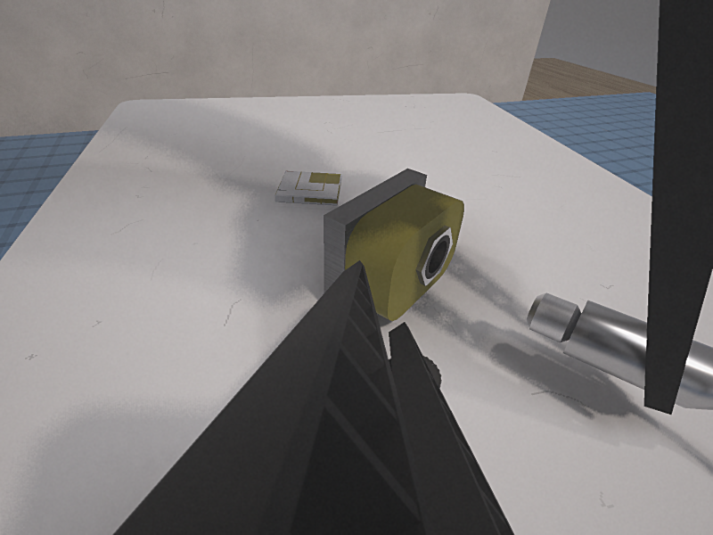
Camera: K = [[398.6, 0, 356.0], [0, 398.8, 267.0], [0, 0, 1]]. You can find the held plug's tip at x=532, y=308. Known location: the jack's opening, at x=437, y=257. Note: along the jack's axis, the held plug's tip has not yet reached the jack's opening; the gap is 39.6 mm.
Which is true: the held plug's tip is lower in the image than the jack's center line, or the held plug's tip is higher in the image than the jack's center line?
lower
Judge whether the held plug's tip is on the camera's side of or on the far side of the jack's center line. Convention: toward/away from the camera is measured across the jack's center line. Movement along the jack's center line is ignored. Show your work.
Tip at x=532, y=308, jack at x=437, y=257
Gap along the axis ≈ 39.6 mm
Pushed straight in, it lands at x=431, y=262
Its miss has a component of 4.0 px towards the camera
Scale that way ≈ 0.82 px/mm
Offset = 4.0 / 0.82 = 4.9 mm
So: camera's side
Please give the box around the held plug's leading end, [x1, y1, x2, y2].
[526, 295, 538, 321]
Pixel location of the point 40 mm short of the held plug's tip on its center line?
x=669, y=365
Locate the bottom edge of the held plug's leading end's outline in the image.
x=526, y=321
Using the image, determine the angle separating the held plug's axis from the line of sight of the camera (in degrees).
84 deg
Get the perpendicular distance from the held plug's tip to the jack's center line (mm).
5.7 mm
